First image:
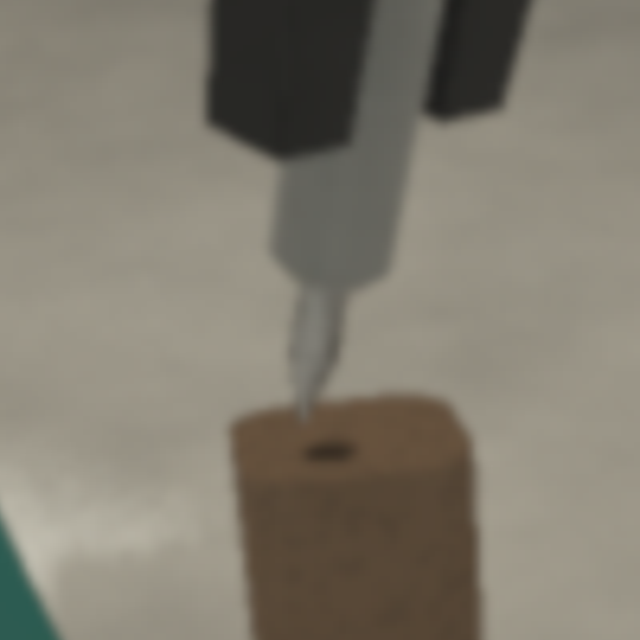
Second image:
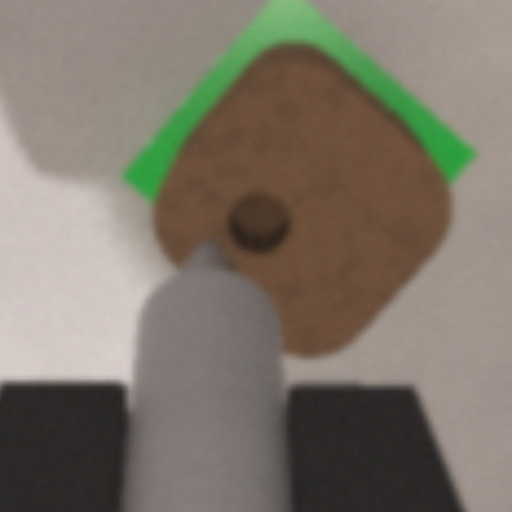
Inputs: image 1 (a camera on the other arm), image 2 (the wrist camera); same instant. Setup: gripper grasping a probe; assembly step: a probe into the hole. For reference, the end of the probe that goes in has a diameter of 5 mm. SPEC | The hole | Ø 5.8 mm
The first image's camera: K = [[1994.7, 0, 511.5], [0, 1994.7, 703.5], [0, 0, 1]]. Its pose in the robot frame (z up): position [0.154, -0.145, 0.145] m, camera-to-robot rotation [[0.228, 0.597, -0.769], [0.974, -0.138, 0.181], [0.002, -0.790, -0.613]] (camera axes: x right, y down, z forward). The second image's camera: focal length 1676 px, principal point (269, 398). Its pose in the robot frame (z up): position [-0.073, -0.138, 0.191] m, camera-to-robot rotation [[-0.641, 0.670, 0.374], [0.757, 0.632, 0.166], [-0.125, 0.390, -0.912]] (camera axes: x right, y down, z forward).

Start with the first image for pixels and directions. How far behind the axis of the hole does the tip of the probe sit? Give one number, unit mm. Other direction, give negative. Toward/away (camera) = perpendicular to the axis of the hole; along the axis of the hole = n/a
-3.7
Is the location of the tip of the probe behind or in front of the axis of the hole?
In front
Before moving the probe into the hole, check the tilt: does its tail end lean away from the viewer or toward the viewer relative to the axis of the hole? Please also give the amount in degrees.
Toward, 9.7 deg
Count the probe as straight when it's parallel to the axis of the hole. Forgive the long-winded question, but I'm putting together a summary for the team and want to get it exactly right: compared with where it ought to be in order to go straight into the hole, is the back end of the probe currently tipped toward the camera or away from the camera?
Toward
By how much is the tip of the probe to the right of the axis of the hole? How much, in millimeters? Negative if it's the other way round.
-2.6
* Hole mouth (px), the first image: (330, 450)
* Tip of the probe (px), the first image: (302, 421)
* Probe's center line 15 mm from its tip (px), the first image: (324, 284)
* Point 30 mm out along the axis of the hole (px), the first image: (305, 156)
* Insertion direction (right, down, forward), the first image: [0.04, 0.88, 0.47]
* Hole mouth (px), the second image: (258, 224)
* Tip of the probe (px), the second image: (209, 239)
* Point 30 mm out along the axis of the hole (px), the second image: (253, 286)
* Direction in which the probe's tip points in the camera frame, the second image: [-0.03, -0.52, 0.85]
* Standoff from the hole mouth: 4.6 mm
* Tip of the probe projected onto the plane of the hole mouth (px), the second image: (211, 230)
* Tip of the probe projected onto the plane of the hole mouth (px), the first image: (306, 464)
